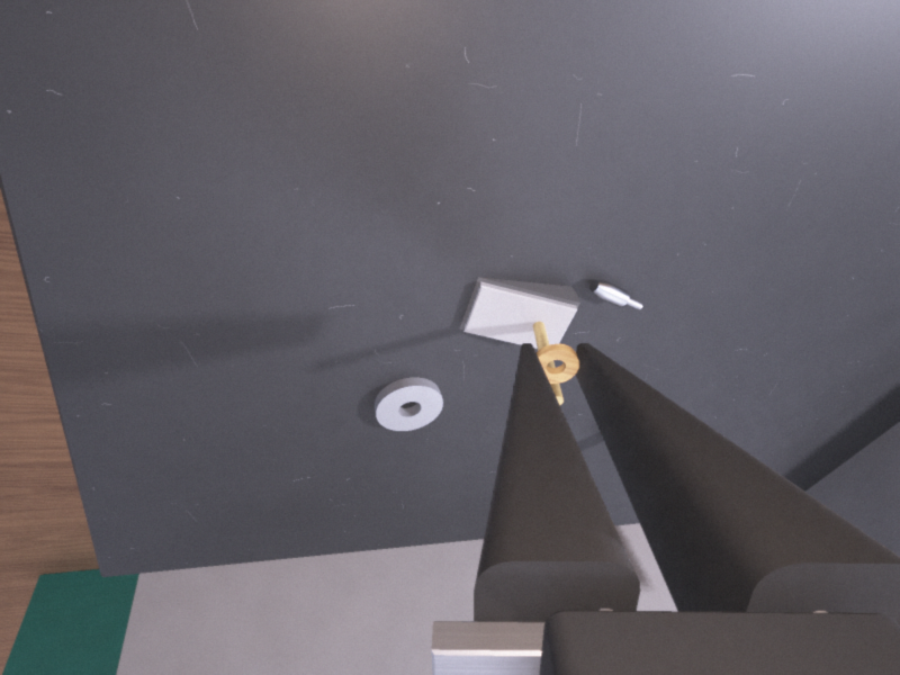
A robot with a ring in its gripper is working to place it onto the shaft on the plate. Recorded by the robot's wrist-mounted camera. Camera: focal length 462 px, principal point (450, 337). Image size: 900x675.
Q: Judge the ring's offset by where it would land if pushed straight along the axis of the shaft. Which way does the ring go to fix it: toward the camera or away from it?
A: Away from the camera, 25.8 mm.
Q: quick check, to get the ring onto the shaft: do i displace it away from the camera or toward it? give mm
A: away from the camera, 25.8 mm
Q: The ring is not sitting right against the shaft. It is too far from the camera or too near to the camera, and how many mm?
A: Too near to the camera, by 25.8 mm.
